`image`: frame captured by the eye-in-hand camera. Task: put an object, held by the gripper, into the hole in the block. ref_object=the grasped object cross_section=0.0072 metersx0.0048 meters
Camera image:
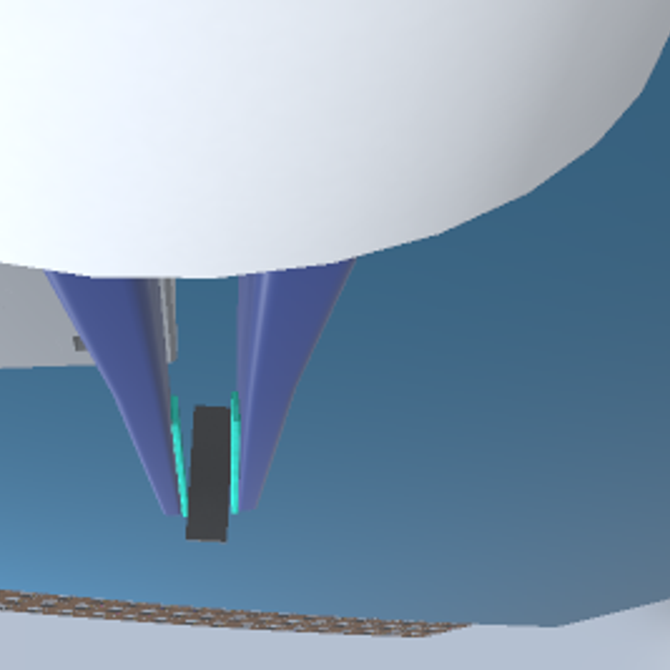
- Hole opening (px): (98, 343)
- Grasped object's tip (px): (214, 408)
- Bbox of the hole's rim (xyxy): [73, 335, 123, 350]
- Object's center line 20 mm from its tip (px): (207, 519)
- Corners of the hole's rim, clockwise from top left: (73, 337), (120, 335), (123, 349), (77, 350)
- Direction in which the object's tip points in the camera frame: [0.05, -0.98, 0.17]
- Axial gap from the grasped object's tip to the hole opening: 0.19 cm
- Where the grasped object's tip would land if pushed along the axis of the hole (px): (214, 398)
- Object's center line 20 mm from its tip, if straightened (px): (219, 516)

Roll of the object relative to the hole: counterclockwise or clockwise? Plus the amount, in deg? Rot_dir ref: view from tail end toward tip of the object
Hard to tell from this view: probably between 23.0° clockwise and 6.0° counterclockwise. I'd look again from closer, or from another side.

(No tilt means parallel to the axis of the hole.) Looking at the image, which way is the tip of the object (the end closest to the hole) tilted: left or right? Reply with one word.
right

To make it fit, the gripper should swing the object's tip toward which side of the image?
Left

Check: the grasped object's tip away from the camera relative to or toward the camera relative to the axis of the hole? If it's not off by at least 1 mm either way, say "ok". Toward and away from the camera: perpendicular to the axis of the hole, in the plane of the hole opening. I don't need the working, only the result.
Away

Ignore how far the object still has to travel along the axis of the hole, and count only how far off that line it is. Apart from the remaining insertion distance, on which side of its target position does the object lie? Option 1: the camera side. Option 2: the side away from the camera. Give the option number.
2

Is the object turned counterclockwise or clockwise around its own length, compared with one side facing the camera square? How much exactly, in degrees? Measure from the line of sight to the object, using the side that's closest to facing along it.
Unclear from this view: probably between 16.0° clockwise and 13.0° counterclockwise. I'd look again from closer, or from another side.

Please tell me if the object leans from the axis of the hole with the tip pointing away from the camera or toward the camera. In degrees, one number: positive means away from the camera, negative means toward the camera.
-11.1

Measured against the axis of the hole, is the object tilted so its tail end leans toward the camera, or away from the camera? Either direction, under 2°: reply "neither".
Away
